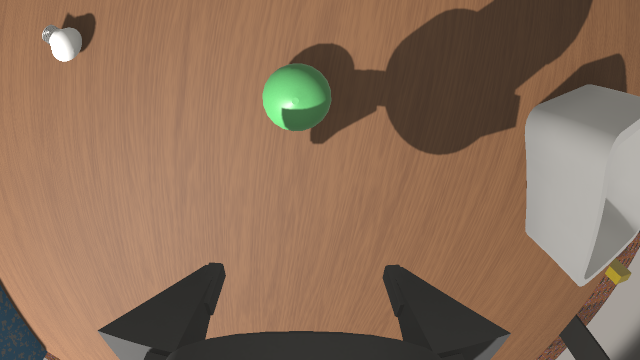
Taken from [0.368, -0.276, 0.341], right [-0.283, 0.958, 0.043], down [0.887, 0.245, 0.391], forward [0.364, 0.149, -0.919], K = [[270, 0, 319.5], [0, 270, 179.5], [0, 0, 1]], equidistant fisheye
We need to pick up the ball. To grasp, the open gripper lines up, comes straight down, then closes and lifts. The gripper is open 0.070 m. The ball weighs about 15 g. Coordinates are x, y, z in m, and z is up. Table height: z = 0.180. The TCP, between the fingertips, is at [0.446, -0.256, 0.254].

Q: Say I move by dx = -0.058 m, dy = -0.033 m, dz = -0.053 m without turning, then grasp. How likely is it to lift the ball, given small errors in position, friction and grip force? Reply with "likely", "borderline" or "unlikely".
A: likely

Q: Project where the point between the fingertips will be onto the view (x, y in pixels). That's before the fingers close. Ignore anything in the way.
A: [272, 101]
